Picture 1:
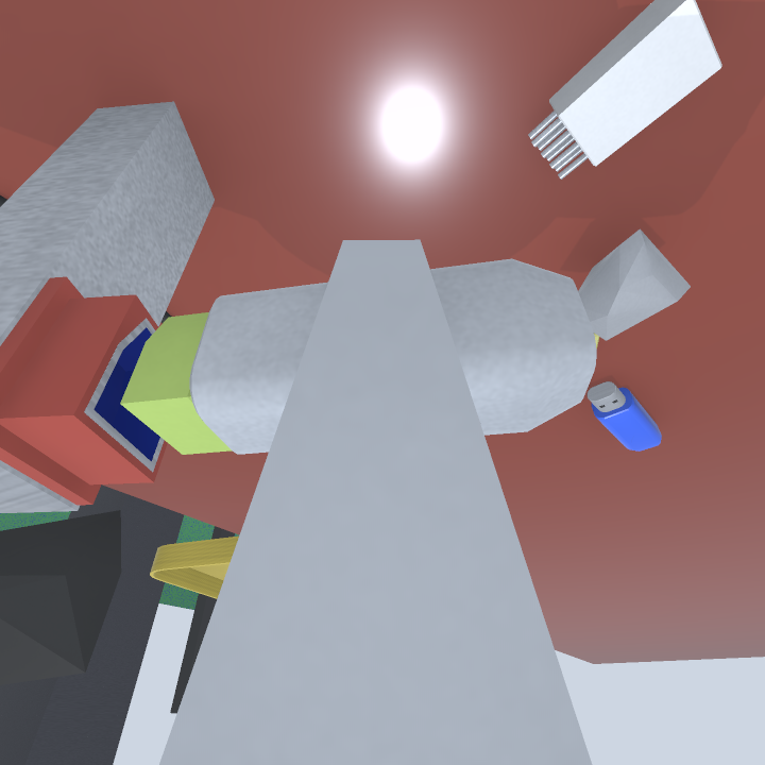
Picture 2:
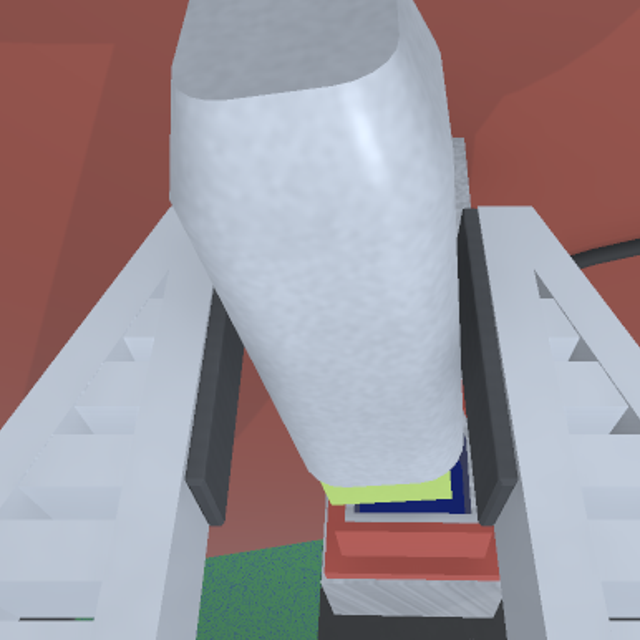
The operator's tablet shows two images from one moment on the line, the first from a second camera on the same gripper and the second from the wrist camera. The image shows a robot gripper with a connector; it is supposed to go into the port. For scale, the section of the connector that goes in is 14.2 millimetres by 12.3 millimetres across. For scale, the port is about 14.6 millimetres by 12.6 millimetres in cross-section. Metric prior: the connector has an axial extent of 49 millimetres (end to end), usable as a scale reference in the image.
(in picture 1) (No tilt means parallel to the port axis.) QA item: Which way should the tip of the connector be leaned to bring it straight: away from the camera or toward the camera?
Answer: The tip should be leaned 3° toward the camera.

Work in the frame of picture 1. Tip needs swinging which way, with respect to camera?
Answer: Toward the camera.

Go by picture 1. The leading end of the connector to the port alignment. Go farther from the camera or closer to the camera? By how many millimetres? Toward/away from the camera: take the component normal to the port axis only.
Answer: 2.3 mm farther

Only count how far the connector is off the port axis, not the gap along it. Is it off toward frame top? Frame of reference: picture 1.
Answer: Yes

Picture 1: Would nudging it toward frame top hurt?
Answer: Yes

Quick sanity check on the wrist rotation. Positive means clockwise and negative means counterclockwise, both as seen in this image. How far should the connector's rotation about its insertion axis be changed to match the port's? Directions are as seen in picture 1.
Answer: 2°

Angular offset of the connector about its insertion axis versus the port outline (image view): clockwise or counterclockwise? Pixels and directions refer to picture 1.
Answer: counterclockwise

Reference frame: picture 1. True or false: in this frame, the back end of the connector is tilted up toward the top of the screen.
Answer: True

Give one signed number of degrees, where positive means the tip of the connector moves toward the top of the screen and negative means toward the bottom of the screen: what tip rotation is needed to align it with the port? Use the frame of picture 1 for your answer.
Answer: 3
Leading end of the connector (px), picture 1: [169, 382]
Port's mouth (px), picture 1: [145, 390]
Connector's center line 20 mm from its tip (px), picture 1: [323, 366]
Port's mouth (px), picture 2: [411, 450]
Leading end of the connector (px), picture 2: [389, 438]
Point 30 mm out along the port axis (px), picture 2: [410, 289]
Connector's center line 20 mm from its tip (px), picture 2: [364, 336]
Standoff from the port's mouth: 4.7 mm
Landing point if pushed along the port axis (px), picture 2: [390, 456]
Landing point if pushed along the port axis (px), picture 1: [133, 383]
